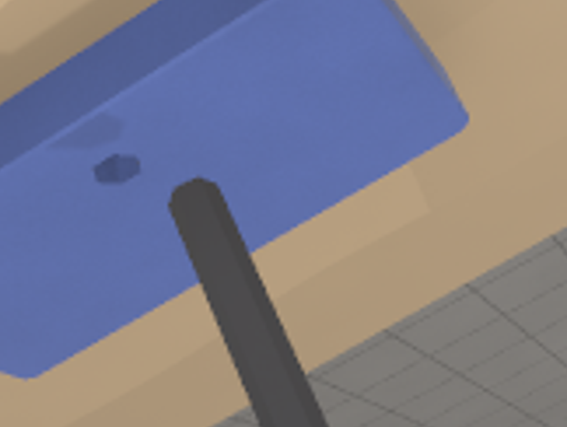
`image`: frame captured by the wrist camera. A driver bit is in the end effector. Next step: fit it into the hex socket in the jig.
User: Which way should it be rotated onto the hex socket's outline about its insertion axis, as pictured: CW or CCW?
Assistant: CCW

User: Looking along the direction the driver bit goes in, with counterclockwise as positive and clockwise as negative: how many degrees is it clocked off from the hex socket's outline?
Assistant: -18.9°

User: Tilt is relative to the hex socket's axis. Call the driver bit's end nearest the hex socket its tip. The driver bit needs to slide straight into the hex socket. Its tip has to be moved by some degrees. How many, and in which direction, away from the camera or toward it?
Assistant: 2.2 degrees, toward the camera.

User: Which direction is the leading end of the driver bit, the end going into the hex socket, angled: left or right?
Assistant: left

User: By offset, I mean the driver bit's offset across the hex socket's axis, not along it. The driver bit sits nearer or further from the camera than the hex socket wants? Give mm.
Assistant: Nearer, 6 mm.

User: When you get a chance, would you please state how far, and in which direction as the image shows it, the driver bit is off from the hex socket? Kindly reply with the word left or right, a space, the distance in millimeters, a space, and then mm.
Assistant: right 9 mm

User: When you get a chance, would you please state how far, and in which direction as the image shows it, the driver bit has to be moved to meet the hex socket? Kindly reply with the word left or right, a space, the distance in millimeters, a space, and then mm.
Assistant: left 9 mm
